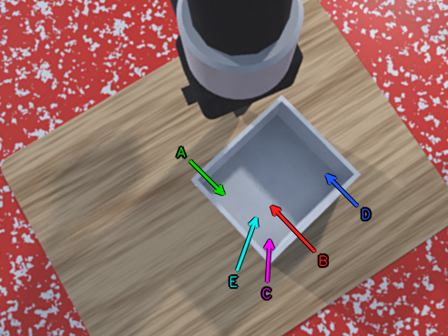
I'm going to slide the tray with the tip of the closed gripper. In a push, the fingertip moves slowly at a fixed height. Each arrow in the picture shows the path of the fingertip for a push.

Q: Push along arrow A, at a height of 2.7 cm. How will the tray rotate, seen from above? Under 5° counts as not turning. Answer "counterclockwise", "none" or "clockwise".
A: counterclockwise
